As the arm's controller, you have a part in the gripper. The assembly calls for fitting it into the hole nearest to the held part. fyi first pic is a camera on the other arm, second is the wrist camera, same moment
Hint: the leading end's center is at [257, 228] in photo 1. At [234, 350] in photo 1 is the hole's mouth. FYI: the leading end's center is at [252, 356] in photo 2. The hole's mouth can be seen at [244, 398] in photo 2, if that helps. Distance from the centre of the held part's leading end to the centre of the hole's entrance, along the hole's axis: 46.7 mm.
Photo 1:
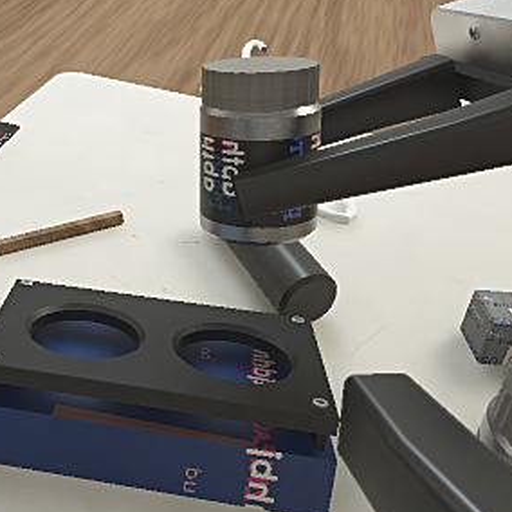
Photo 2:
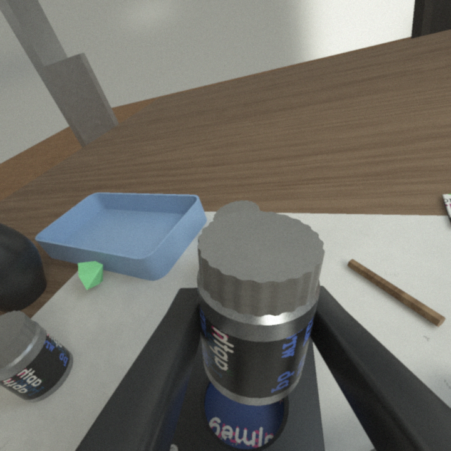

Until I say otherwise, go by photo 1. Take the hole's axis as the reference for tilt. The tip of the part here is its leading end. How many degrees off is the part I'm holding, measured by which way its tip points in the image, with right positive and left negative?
7°

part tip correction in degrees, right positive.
-7

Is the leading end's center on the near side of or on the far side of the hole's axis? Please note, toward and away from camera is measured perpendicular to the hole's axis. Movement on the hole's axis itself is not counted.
Far side

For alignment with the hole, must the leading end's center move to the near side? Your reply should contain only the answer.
Yes
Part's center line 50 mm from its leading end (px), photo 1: [259, 84]
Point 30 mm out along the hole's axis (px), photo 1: [246, 274]
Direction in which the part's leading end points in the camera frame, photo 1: [0.06, 0.95, 0.29]
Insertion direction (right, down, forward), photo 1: [-0.07, 0.95, 0.31]
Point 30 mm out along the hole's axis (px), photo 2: [245, 371]
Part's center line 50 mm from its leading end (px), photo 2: [258, 257]
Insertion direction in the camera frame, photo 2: [0.01, 0.78, 0.62]
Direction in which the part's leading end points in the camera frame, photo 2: [0.01, 0.86, 0.52]
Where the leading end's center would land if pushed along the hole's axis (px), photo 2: [247, 401]
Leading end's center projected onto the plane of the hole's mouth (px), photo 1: [238, 348]
